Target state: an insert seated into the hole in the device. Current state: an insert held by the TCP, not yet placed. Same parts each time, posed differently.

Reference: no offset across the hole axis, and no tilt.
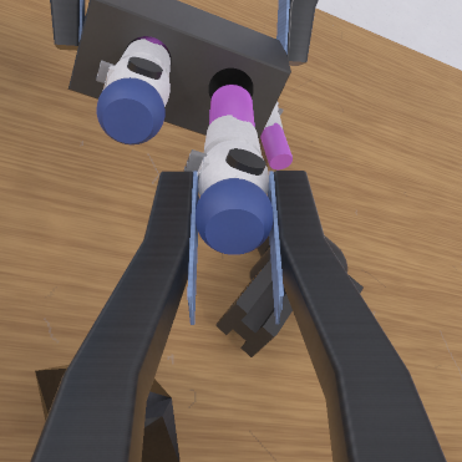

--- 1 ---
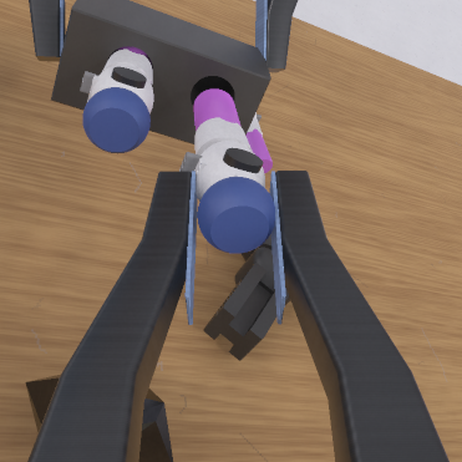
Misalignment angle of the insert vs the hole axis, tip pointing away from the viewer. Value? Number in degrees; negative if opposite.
+0.6

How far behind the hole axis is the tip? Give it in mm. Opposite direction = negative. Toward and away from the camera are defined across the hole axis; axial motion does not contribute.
-1.9
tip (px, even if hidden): (213, 107)
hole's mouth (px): (212, 96)

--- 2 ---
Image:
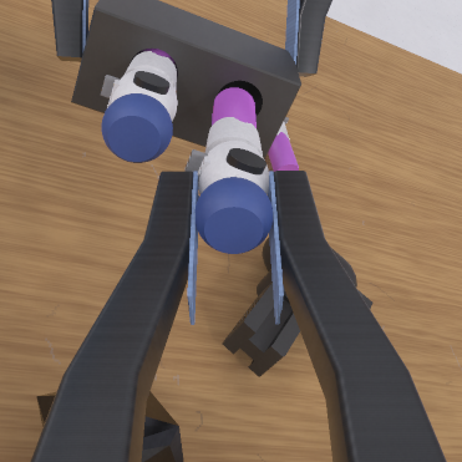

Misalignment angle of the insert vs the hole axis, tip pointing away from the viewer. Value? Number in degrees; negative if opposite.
+1.0

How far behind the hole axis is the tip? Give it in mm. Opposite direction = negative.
-0.2
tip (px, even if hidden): (234, 106)
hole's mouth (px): (239, 102)

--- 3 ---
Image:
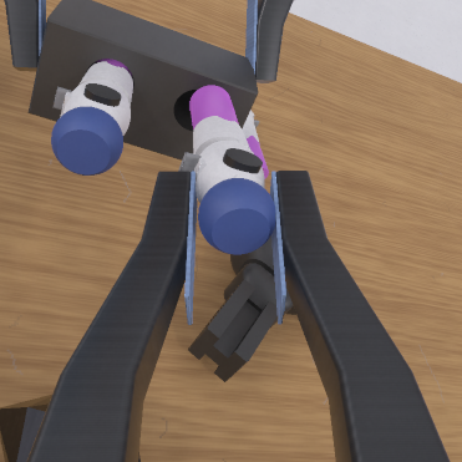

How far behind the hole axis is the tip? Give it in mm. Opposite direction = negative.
-3.8
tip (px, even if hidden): (210, 104)
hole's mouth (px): (197, 111)

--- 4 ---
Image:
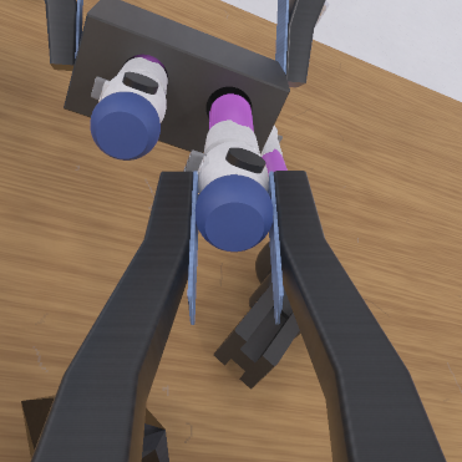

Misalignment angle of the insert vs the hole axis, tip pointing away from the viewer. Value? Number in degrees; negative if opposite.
+0.2

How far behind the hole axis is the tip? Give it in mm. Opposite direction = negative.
-0.2
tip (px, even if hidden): (230, 113)
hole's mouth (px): (229, 108)

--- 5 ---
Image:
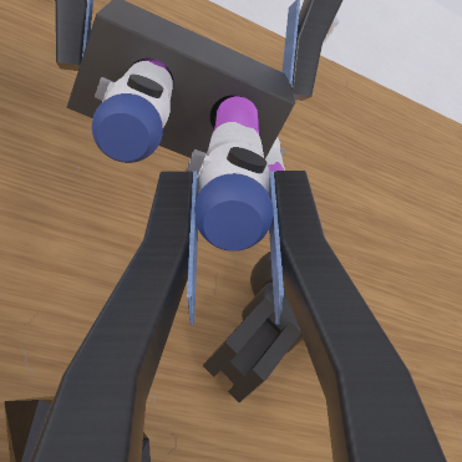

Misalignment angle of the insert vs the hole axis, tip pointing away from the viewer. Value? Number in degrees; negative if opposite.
+0.1

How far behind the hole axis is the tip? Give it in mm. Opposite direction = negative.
-1.3
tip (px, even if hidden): (237, 115)
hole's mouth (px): (232, 117)

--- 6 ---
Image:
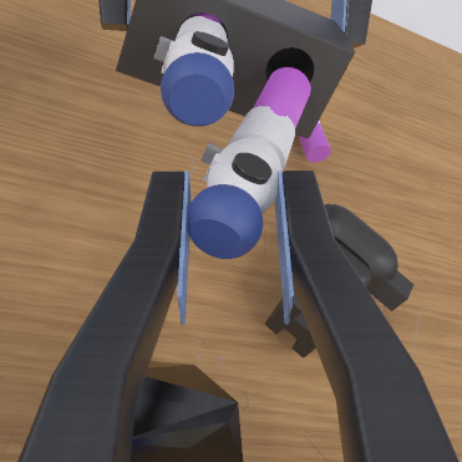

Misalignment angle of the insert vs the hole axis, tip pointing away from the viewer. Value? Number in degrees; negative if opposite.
-3.6

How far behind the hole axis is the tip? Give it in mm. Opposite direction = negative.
+1.9
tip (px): (289, 85)
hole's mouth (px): (289, 71)

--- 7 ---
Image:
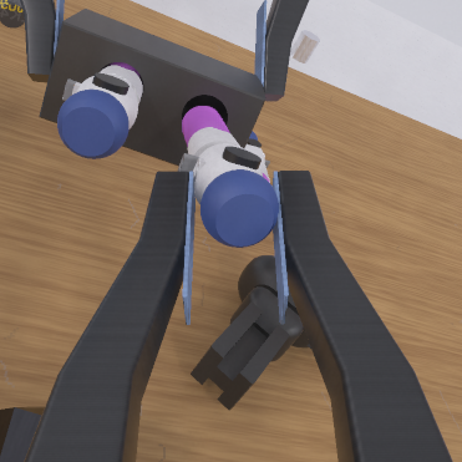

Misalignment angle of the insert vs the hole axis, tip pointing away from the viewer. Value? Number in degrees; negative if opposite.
+1.6

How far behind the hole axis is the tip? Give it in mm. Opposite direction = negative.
+1.4
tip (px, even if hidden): (201, 124)
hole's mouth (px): (204, 117)
